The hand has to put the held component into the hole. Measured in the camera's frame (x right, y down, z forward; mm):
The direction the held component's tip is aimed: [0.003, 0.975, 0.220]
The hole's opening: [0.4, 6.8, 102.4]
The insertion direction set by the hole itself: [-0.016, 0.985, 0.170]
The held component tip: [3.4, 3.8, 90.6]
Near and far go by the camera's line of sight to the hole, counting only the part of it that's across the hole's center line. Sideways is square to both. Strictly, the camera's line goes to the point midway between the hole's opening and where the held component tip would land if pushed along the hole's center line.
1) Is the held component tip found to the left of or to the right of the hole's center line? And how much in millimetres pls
Right, 3.2 mm

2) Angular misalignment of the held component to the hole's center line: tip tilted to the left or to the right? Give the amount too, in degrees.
Right, 1°

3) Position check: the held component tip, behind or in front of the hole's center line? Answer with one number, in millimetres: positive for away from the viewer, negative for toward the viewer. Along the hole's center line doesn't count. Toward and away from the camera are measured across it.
-11.0

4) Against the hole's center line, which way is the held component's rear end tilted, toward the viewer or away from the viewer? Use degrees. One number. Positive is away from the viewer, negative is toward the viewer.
-3
